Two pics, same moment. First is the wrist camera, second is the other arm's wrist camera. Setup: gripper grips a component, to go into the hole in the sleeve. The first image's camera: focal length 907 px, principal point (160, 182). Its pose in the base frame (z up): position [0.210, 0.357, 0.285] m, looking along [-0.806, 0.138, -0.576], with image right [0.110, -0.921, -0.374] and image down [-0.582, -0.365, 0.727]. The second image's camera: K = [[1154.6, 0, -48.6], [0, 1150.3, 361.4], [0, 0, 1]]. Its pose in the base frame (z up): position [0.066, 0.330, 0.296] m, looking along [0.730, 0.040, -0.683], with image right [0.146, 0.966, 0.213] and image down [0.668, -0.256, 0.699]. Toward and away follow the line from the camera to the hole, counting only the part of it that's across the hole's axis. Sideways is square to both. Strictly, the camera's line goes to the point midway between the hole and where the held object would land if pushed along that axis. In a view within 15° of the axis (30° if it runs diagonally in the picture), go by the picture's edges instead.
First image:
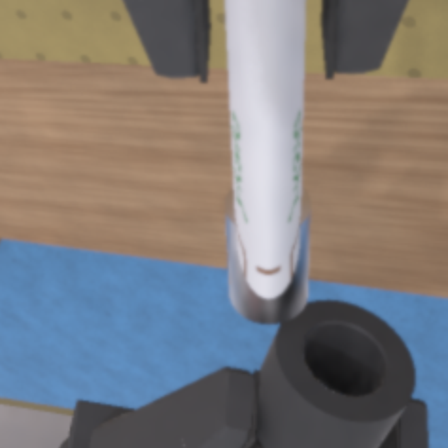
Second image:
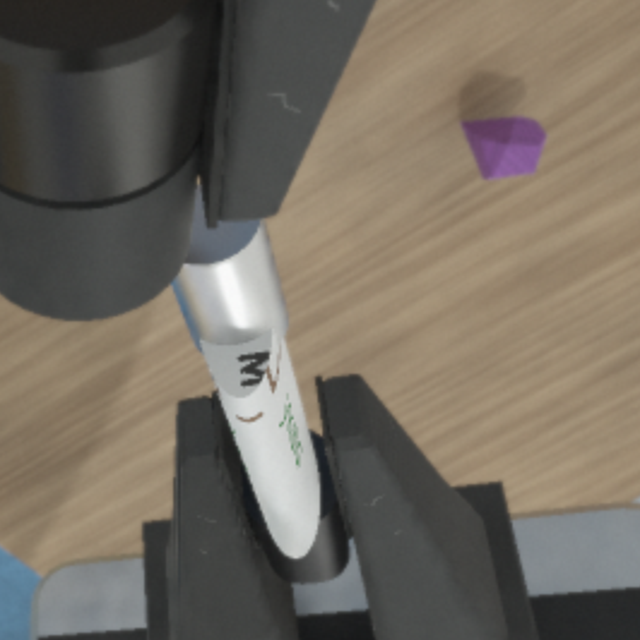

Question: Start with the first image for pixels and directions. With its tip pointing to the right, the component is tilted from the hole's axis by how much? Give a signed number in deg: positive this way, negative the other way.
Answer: +14

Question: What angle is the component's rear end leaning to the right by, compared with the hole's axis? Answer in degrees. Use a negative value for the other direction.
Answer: -14
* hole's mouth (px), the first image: (345, 357)
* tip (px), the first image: (268, 295)
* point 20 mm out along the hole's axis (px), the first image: (413, 234)
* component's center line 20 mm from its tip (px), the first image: (267, 157)
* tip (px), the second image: (207, 222)
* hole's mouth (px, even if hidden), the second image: (80, 231)
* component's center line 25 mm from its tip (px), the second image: (259, 387)
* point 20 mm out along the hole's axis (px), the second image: (83, 374)
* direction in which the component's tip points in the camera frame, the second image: [-0.36, -0.52, -0.77]
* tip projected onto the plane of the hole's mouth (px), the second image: (211, 189)
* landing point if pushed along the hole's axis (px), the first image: (259, 316)

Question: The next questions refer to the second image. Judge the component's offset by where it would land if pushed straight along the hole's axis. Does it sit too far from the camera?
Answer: Yes.
